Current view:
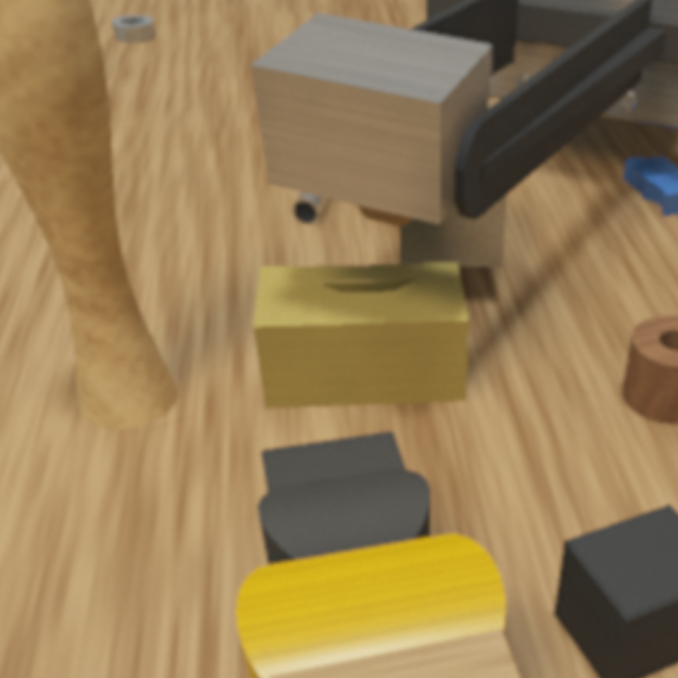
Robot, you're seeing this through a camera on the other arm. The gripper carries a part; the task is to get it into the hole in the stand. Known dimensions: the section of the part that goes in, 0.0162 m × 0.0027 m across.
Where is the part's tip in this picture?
(382, 220)
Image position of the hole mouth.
(367, 285)
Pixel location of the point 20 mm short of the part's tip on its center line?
(378, 125)
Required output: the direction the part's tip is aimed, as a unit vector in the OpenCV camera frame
[-0.04, 0.66, 0.75]
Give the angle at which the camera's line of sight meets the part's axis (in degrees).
59
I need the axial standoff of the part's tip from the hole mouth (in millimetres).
16.3
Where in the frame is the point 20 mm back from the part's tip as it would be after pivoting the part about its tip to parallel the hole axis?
(378, 121)
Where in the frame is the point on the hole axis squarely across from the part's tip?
(363, 216)
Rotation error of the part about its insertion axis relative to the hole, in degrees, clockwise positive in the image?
+26
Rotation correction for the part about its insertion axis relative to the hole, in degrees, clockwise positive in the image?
-26
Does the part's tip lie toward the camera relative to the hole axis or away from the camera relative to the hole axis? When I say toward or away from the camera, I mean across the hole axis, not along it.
Toward
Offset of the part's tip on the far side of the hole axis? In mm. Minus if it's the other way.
-1.9
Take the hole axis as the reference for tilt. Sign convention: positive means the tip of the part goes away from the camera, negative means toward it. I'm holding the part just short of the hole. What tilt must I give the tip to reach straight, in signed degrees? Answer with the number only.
-5
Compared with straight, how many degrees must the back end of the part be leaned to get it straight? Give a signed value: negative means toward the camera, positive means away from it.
+5°
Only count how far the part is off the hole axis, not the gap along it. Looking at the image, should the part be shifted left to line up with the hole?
Yes
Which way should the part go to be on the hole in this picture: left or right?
left
